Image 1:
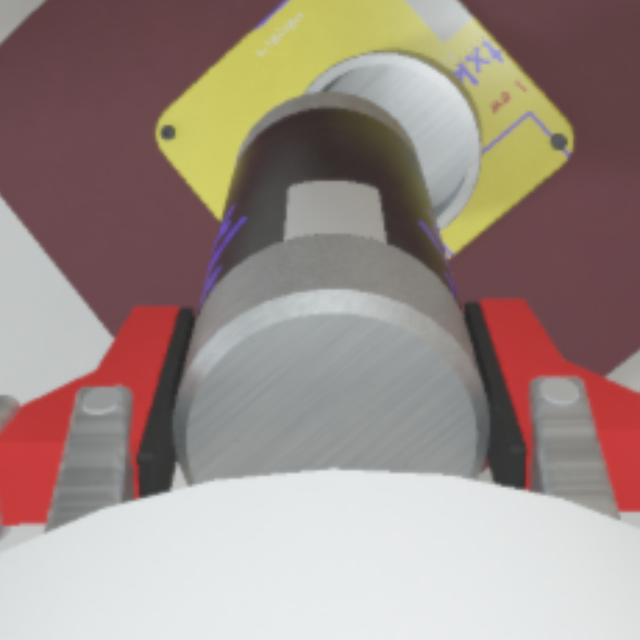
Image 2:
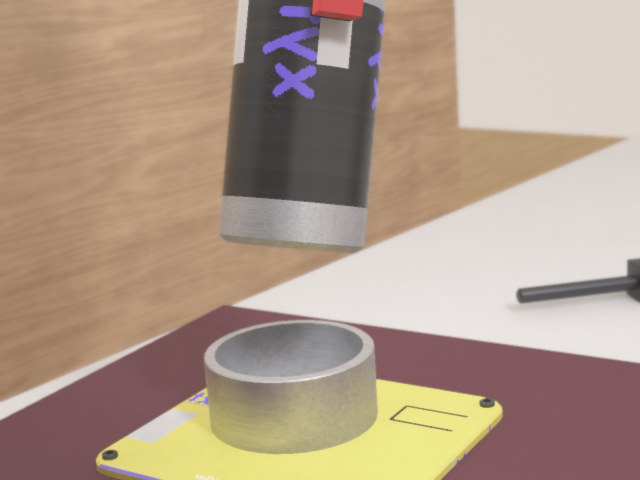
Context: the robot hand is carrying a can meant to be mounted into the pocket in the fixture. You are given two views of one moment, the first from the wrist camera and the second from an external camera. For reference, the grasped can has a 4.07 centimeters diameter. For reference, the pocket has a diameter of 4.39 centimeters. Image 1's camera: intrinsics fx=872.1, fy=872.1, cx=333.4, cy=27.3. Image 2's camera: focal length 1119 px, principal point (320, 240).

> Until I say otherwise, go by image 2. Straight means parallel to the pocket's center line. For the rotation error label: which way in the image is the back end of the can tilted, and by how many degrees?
Right, 10°
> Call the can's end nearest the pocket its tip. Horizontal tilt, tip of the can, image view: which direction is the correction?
Right
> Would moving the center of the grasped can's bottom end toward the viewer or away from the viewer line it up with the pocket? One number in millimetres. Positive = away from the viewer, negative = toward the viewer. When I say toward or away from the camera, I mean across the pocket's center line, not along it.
7
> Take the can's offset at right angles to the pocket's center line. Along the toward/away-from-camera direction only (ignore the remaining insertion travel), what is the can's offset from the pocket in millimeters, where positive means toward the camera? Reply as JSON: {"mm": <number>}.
{"mm": 7}
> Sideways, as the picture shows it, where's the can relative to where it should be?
Too far right
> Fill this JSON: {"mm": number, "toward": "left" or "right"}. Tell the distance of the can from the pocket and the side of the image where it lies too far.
{"mm": 3, "toward": "right"}
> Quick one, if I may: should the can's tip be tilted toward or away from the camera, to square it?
Away
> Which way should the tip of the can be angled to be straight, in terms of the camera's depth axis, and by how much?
Away from the camera, 14°
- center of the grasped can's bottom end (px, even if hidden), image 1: (327, 177)
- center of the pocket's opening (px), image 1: (382, 150)
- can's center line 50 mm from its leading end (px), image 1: (329, 299)
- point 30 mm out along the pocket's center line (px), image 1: (364, 171)
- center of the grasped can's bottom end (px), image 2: (290, 247)
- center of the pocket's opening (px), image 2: (288, 348)
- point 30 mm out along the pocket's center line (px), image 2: (280, 250)
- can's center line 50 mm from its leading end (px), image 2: (306, 68)
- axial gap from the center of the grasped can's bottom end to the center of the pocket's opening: 33 mm
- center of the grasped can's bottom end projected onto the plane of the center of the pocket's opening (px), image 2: (299, 356)
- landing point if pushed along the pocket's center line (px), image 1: (352, 153)
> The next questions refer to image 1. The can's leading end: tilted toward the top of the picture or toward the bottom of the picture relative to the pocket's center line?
up
